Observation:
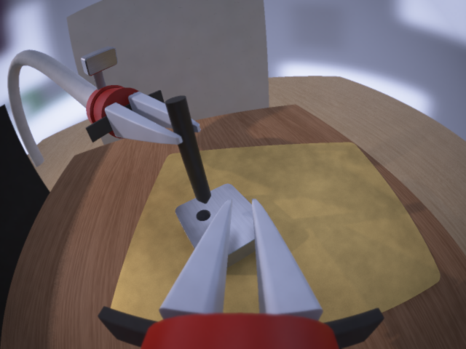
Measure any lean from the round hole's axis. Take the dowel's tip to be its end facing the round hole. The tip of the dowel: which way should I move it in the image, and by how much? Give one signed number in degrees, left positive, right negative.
2°
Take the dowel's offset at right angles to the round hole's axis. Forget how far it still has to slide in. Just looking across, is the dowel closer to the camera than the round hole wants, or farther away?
closer
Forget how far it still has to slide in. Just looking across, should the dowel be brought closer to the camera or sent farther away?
farther away
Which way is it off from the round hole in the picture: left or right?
Right
